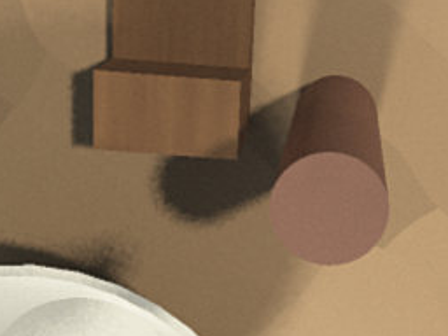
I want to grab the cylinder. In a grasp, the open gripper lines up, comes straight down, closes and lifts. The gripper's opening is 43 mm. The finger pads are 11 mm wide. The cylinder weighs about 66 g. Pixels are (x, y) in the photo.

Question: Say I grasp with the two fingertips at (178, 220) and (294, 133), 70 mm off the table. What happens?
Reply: A finger hits the cylinder on the way in.
